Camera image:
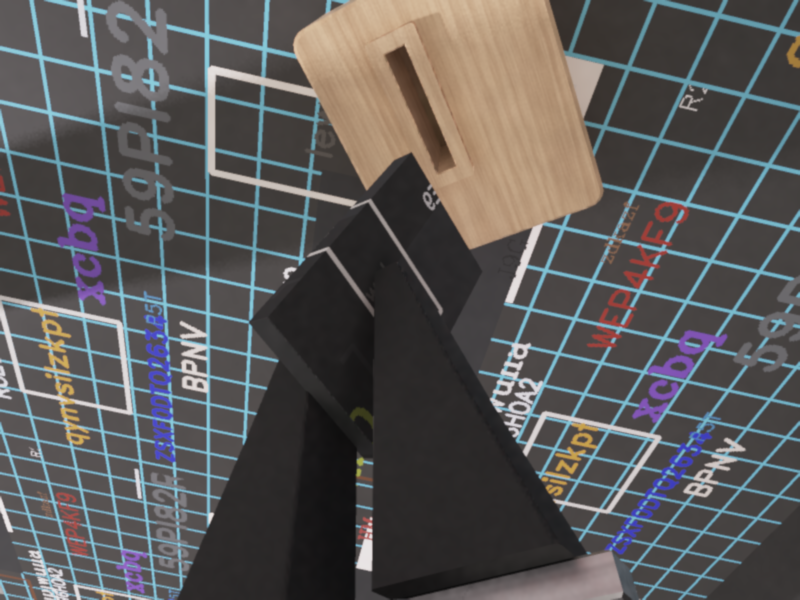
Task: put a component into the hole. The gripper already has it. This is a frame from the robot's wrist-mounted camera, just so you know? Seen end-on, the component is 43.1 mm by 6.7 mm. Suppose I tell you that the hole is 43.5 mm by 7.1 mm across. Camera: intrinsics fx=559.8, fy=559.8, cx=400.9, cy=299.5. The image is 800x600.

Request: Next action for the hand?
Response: Swing the component's back end 18° right and 11° toward the camera, pivoting on its tip. Turn it 7° clockwise, as seen from its back end. Move the component 10 mm left and 19 mm toward the camera. Then push it straight in.
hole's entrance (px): [422, 113]
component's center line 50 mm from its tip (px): [364, 328]
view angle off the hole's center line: 16°
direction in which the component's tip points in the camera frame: [0.41, -0.63, 0.66]
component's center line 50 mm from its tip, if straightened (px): [432, 314]
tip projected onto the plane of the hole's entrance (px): [444, 170]
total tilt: 21°
